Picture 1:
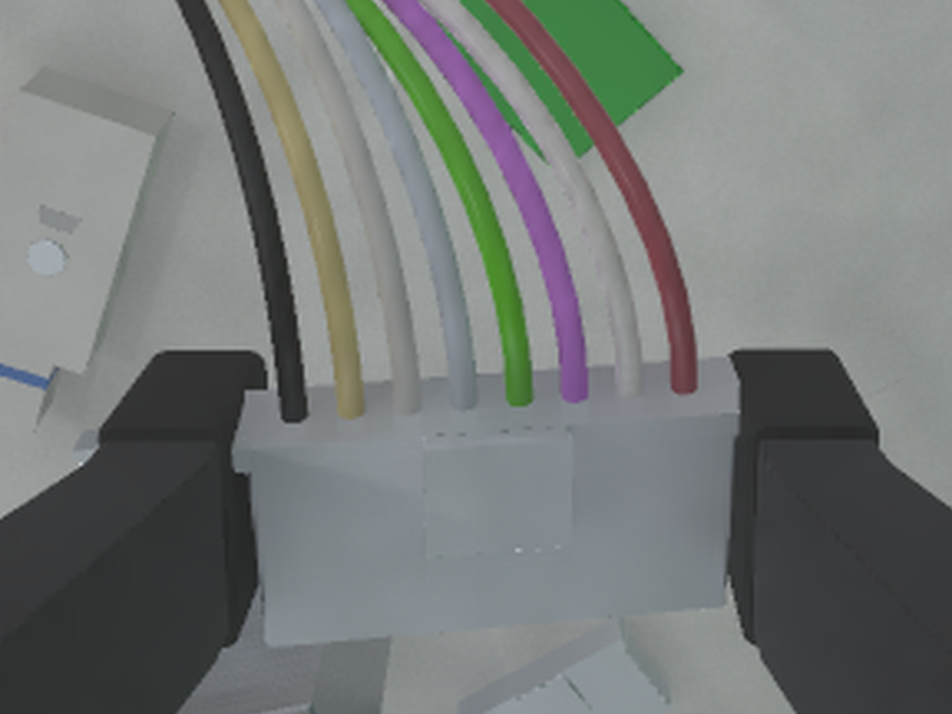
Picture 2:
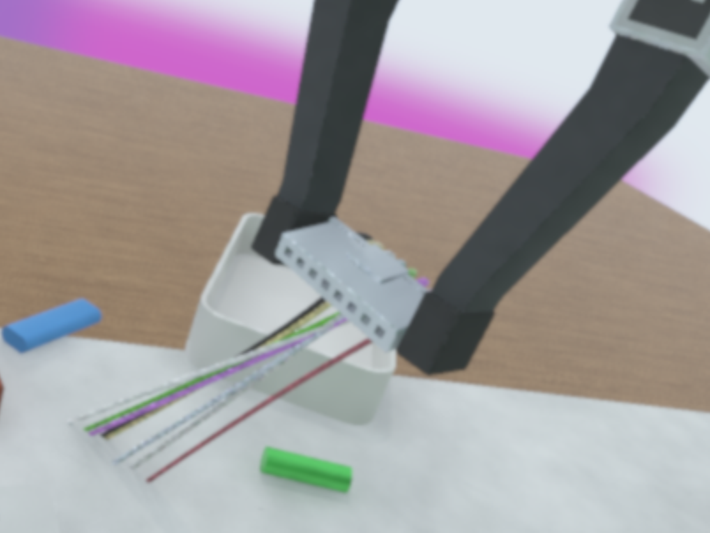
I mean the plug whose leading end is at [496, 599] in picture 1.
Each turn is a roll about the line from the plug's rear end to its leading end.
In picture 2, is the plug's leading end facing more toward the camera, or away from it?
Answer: Toward
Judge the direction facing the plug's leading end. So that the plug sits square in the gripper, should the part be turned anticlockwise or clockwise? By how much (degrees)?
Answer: Anticlockwise, 7°
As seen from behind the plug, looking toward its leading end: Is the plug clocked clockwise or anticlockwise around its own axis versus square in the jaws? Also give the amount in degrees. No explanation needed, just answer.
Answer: Anticlockwise, 7°
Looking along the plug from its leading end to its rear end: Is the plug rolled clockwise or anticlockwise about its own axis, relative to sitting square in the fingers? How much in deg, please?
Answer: Clockwise, 7°
